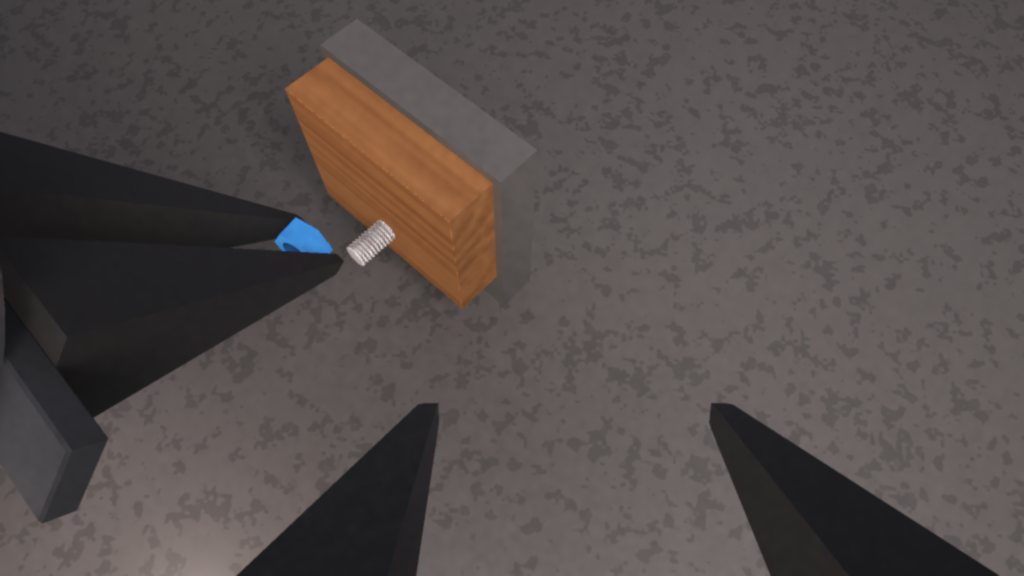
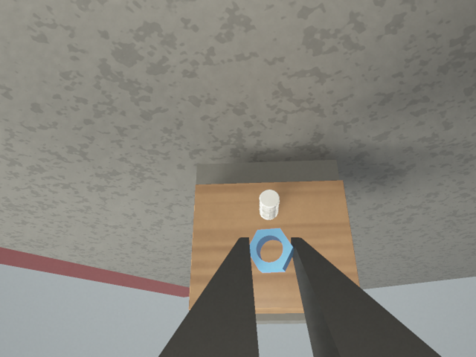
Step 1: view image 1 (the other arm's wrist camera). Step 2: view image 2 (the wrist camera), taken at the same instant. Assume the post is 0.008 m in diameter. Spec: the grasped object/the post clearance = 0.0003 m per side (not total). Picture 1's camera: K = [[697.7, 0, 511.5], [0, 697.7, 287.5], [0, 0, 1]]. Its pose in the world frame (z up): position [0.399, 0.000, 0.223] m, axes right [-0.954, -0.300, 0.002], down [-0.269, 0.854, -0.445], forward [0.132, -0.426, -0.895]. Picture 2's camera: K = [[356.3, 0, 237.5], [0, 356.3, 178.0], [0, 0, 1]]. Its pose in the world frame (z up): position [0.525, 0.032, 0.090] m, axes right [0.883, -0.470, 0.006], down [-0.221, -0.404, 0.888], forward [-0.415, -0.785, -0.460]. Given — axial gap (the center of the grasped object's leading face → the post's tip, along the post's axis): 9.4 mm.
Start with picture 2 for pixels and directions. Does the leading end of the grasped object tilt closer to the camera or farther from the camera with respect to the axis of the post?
Farther
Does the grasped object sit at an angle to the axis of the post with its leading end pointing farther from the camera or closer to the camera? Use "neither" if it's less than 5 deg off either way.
Farther
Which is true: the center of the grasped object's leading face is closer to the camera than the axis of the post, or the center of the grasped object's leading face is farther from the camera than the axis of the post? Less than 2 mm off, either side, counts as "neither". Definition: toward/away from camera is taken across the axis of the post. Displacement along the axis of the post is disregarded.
Closer
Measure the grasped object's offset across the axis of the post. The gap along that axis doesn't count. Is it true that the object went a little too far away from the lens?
No
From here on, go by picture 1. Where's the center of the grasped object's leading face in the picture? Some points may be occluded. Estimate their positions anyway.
[312, 236]
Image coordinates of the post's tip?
[354, 256]
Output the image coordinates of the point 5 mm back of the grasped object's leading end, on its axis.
[300, 249]
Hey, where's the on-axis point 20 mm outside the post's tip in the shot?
[304, 299]
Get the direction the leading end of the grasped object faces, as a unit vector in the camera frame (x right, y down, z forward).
[0.51, -0.73, 0.45]
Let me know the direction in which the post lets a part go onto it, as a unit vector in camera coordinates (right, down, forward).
[0.67, -0.66, 0.33]
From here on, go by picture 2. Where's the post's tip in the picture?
[269, 198]
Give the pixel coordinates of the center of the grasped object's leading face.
[273, 252]
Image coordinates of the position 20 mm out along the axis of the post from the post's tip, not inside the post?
[270, 173]
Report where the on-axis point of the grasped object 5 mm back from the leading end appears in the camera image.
[270, 249]
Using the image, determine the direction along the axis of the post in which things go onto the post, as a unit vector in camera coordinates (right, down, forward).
[0.05, 0.46, 0.89]
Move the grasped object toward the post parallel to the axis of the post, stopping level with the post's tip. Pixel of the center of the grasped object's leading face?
[272, 259]
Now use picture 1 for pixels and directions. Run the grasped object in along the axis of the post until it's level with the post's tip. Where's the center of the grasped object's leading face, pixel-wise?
[337, 215]
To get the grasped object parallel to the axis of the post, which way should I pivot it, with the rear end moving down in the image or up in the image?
Up
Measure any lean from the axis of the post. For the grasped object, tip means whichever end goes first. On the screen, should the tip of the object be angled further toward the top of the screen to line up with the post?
No
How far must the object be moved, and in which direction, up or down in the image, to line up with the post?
12 mm down
